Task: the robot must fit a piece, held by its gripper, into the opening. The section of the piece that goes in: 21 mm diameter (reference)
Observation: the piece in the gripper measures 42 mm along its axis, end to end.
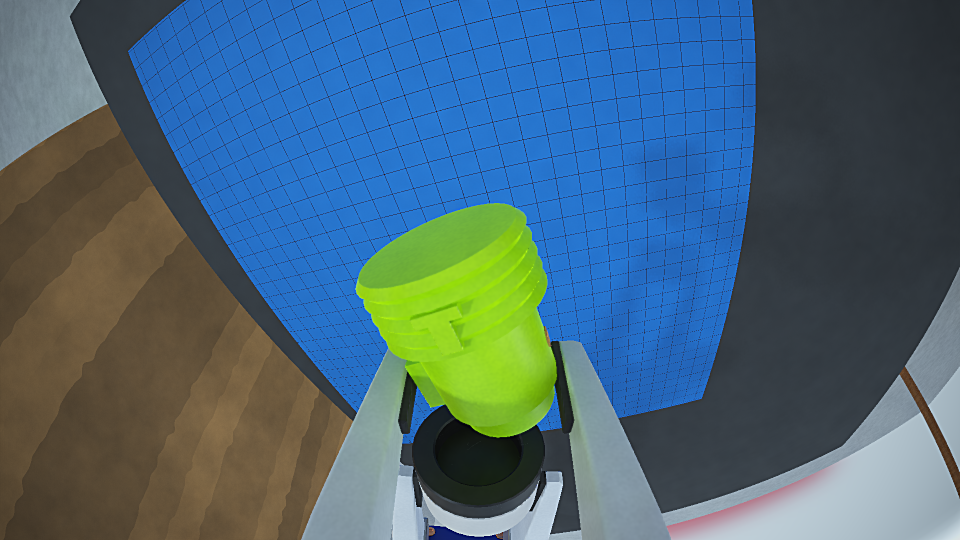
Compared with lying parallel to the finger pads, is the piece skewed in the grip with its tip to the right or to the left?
right
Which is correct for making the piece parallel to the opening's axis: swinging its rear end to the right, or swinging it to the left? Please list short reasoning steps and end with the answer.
Tip at (510, 402)
30 mm back along its center line: (459, 294)
If it were straight, that would be at (517, 297)
The difference has a component of 58.5 px to the left
At about 5.53 px/mm, that's 58.5 / 5.53 = 10.6 mm
Its rear end leans asin(10.6 / 30) = 21° that way, so its tip points to the right
Final answer: right
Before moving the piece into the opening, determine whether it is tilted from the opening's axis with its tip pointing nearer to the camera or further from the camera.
nearer
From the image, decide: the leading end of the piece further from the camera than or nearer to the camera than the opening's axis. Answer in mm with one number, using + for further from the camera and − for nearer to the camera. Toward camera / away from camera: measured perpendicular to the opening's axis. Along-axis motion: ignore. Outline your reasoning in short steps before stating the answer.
Tip at (510, 402), opening at (478, 446)
Gap along the axis ≈ 13.9 mm
Pushed straight in, it lands at (508, 435)
Its miss has a component of 11.8 px further from the camera
Scale that way ≈ 3.3 px/mm
Offset = 11.8 / 3.3 = 3.6 mm
Final answer: 3.6
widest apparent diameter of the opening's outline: 87 px
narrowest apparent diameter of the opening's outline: 72 px
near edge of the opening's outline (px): (476, 484)
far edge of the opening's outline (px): (480, 412)
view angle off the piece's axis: 47 degrees
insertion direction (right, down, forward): [0.01, 0.84, 0.55]
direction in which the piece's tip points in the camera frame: [0.36, 0.85, 0.39]
